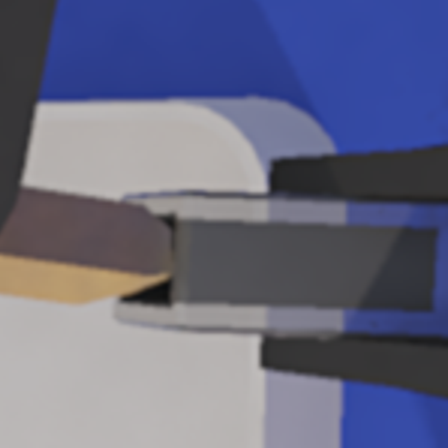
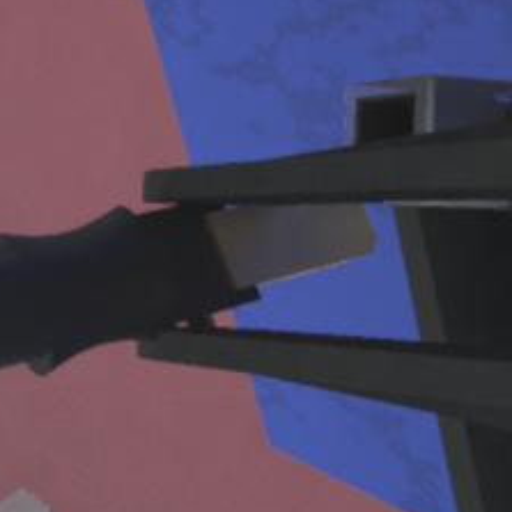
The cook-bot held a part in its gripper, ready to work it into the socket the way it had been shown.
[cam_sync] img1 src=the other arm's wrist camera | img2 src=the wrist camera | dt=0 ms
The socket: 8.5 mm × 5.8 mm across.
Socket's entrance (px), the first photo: (146, 259)
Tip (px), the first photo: (149, 262)
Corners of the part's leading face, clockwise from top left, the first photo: (127, 250), (171, 230), (173, 274), (129, 292)
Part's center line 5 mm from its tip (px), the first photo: (80, 251)
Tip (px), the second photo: (354, 220)
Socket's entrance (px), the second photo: (383, 139)
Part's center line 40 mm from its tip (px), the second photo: (44, 297)
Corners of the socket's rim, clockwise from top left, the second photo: (358, 100), (412, 93), (408, 180), (355, 183)
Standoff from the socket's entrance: 3.0 mm
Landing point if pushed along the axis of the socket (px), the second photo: (378, 221)
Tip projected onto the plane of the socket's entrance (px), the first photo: (196, 263)
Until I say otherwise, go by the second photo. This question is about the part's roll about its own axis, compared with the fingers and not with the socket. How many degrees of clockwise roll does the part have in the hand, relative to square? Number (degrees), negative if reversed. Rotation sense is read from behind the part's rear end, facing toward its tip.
-18
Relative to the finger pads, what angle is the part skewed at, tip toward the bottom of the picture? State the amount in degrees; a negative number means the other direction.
-12
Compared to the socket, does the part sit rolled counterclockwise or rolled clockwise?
Counterclockwise
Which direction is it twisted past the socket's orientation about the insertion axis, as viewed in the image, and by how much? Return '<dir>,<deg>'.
counterclockwise,17
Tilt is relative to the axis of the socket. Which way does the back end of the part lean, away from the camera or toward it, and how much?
Toward the camera, 7 degrees.
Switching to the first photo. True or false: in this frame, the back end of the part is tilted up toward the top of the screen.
True
